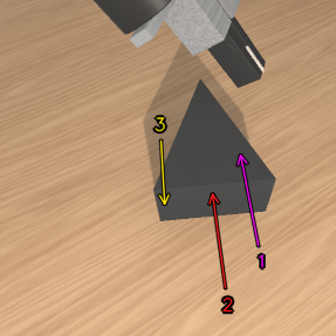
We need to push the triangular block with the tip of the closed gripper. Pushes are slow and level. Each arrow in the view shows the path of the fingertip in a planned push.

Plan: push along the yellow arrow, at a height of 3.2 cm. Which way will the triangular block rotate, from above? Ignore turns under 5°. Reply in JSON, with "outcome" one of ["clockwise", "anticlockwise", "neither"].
{"outcome": "anticlockwise"}

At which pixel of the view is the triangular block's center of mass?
(209, 163)
